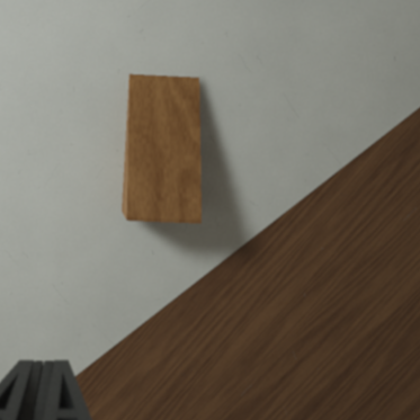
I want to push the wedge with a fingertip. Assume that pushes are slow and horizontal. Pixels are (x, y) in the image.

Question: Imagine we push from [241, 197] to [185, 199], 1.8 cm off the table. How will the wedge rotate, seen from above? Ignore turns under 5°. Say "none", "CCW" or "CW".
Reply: CW
